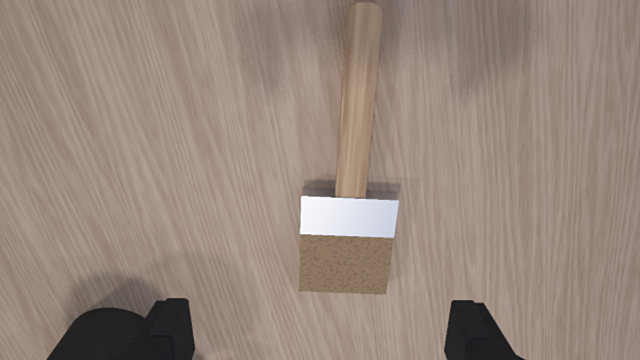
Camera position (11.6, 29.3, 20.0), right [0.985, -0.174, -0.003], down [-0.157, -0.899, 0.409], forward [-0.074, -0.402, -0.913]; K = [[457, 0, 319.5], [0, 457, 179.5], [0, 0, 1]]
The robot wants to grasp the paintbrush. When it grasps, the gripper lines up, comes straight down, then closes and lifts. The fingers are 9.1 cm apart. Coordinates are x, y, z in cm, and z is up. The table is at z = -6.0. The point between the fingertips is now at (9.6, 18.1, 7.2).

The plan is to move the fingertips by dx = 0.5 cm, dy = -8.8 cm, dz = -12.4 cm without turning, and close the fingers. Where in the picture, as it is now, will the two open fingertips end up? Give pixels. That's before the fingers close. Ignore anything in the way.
(283, 295) and (416, 296)

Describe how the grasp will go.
It's held firmly, and lifts cleanly.
